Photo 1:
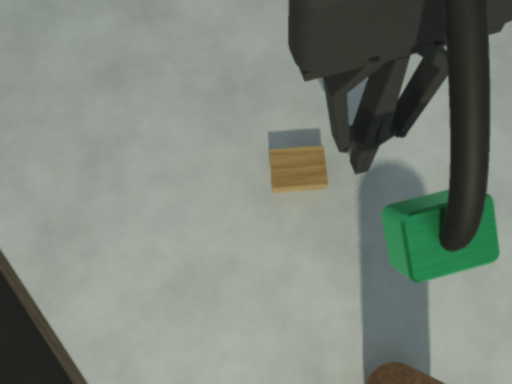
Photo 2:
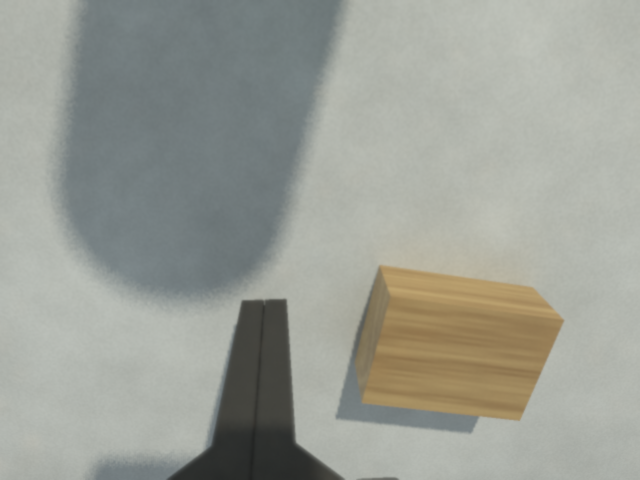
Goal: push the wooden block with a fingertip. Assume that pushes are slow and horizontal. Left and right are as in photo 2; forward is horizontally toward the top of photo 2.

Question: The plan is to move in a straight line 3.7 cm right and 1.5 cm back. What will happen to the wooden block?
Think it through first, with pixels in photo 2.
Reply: The push goes from [266, 319] to [411, 364].
In photo 2, it goes mostly right.
The center of mass is at [449, 343]. Projected to the push's height, it's at [451, 347].
The push's line passes below the center of mass.
Pushing right, below the center of mass, turns it counterclockwise.
Answer: It slides, and turns counterclockwise by about 20° (seen from above).

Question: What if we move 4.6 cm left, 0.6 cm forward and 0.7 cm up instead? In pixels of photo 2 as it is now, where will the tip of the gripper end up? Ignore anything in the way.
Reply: [54, 319]

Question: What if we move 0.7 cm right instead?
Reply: [295, 318]
